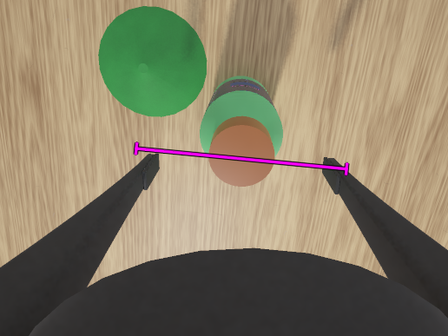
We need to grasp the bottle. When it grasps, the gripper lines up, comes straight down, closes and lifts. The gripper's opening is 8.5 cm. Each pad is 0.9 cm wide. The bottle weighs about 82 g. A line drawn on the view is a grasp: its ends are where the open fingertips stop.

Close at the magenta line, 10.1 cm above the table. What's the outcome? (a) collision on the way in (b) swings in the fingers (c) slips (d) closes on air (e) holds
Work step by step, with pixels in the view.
Open fingertips: (136, 148) and (346, 169)
Way in: clear.
Between the pads: nothing. They close 0.6 cm short of it.
Answer: d
